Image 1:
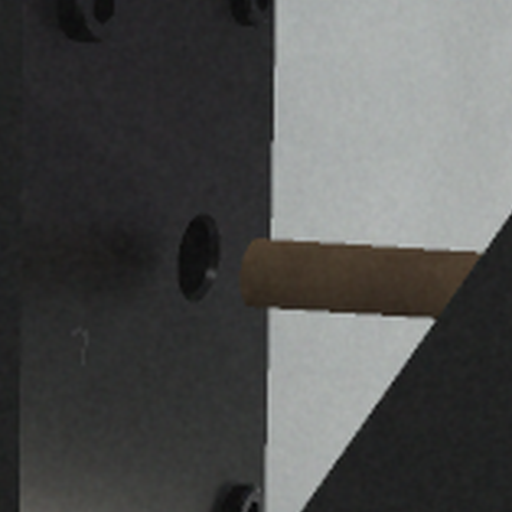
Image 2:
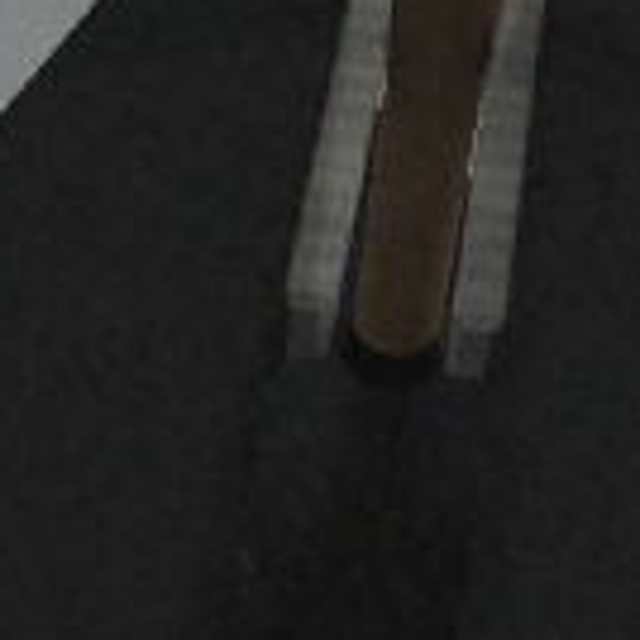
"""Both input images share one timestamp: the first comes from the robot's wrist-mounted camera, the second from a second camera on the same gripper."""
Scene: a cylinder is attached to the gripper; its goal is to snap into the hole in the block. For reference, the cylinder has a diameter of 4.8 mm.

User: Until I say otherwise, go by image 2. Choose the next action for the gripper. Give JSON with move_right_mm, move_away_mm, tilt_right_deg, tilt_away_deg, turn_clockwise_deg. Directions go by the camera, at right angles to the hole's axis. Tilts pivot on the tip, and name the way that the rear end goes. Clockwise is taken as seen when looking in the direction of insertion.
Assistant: {"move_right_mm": -0.1, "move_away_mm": 1.0, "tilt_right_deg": 0, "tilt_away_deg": 0, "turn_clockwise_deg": 0}
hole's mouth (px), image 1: (199, 257)
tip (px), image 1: (255, 272)
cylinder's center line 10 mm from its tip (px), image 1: (396, 281)
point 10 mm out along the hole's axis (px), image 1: (339, 266)
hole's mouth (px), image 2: (391, 342)
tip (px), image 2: (398, 316)
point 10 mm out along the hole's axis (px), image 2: (406, 244)
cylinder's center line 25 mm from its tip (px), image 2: (442, 34)
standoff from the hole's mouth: 4.3 mm
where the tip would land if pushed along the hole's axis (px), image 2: (391, 358)
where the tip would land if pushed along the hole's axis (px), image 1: (194, 268)
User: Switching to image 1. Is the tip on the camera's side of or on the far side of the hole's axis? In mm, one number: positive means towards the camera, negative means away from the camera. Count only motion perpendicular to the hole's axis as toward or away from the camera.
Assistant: 0.5
